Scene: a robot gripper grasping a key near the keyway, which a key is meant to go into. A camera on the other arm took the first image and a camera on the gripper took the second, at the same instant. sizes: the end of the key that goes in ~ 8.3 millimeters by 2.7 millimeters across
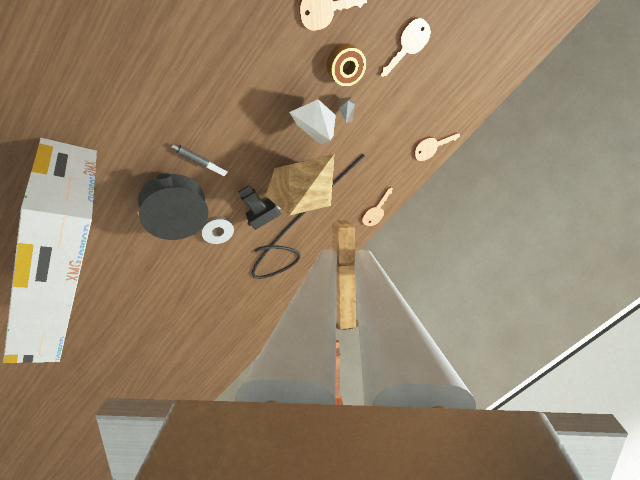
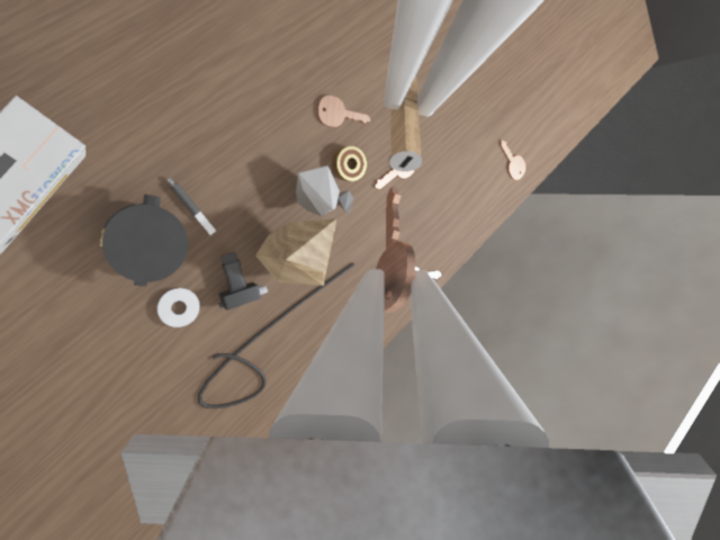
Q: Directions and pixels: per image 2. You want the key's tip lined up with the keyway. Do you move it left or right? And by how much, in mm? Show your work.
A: Tip at [393, 188], keyway at [405, 161]
Gap along the axis ≈ 11.6 mm
Pushed straight in, it lands at [393, 167]
Its miss has a component of 12.8 px left
Scale that way ≈ 2.25 px/mm
Offset = 12.8 / 2.25 = 5.7 mm
Answer: 5.7 mm right
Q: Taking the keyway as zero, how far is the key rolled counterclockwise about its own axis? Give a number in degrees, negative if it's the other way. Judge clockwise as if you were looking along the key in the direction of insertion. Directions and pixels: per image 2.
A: -1
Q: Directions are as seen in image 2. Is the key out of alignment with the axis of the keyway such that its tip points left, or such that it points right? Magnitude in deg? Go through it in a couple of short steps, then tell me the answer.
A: Tip at [393, 188]
50 mm back along its center line: [393, 293]
If it were straight, that would be at [395, 293]
The difference has a component of 2.4 px left
At about 2.56 px/mm, that's 2.4 / 2.56 = 0.9 mm
Its rear end leans asin(0.9 / 50) = 1° that way, so its tip points right
Answer: 1° right
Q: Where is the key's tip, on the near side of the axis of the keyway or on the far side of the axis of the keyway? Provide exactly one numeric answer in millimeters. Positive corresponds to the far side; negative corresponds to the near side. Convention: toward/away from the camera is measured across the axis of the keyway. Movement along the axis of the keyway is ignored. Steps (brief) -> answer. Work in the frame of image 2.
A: Image 2: tip at [393, 188], keyway at [405, 161]
Image 1: tip at [336, 341], keyway at [344, 323]
Let g be the gap along the axis, d the offset away from image 2's camera, and s the offset to the right in image 2
s ≈ -5.7 mm
In image 2 it looks 11.0 mm out along the axis: 0.78 g + 0.63 d + 0.01 s = 11.0
In image 1 it looks 8.7 mm out along the axis: 0.91 g - 0.39 d + 0.12 s = 8.7
Solving: g = 11.7 mm, d = 3.1 mm
Answer: 3.1
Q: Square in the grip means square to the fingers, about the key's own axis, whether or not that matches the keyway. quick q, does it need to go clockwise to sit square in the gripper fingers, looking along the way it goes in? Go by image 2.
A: no
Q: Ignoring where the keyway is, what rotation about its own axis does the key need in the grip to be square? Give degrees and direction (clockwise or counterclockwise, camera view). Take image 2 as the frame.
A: 28° counterclockwise
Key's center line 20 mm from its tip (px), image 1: [336, 377]
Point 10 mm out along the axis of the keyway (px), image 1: [345, 342]
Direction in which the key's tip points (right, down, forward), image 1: [-0.01, -0.98, -0.22]
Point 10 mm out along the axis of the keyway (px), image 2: [406, 180]
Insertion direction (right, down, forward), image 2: [0.02, -0.90, 0.43]
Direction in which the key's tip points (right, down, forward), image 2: [0.04, -0.90, 0.43]
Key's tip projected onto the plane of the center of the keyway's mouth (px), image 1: [335, 319]
